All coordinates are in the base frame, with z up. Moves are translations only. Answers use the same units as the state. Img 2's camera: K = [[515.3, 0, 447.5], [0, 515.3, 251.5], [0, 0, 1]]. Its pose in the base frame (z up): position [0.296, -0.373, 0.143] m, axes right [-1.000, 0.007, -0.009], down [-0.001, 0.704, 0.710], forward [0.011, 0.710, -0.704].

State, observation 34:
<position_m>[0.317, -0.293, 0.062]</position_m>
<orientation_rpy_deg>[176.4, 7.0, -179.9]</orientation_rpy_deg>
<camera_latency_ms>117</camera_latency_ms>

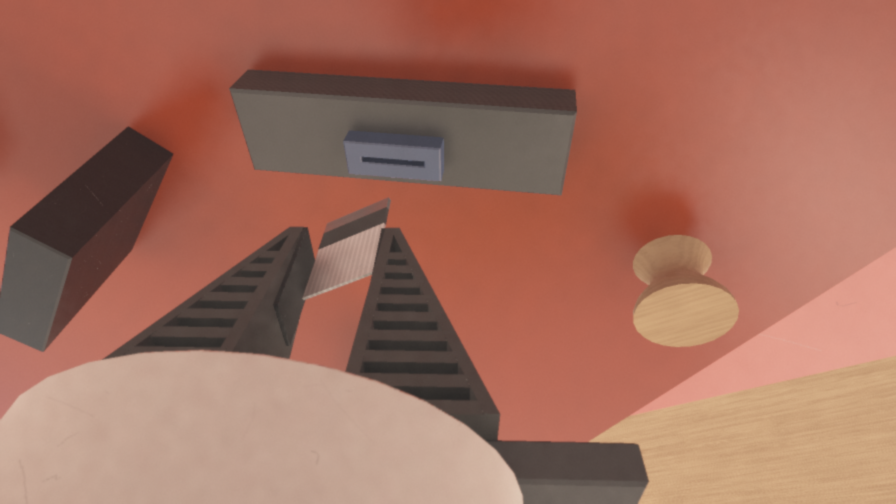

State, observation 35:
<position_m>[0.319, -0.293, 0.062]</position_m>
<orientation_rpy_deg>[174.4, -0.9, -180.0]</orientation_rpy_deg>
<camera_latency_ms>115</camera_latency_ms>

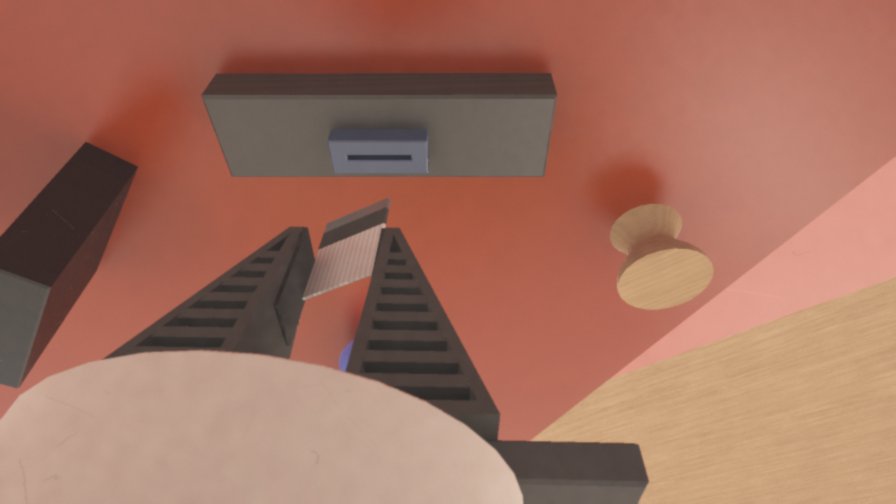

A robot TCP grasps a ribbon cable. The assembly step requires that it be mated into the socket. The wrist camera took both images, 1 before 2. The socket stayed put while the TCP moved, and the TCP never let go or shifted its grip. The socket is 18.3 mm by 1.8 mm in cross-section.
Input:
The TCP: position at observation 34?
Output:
[0.317, -0.293, 0.062]
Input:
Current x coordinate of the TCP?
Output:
0.319 m
